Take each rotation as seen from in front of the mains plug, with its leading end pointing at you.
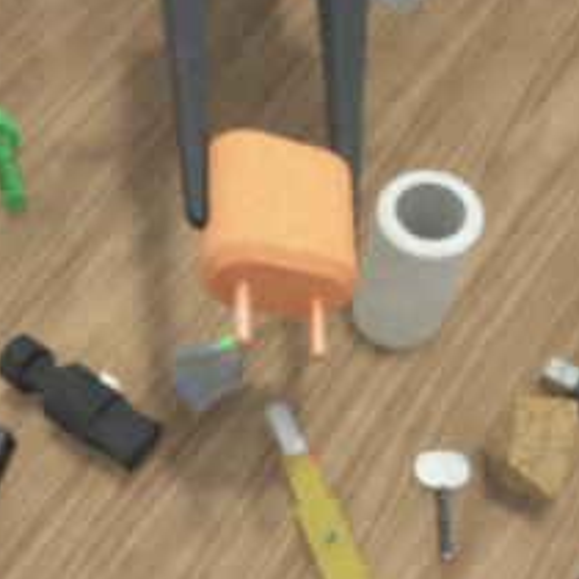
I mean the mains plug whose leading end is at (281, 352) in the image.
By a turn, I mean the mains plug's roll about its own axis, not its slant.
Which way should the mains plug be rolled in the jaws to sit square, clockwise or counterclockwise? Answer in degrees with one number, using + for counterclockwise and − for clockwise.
-12
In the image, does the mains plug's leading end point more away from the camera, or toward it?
Toward
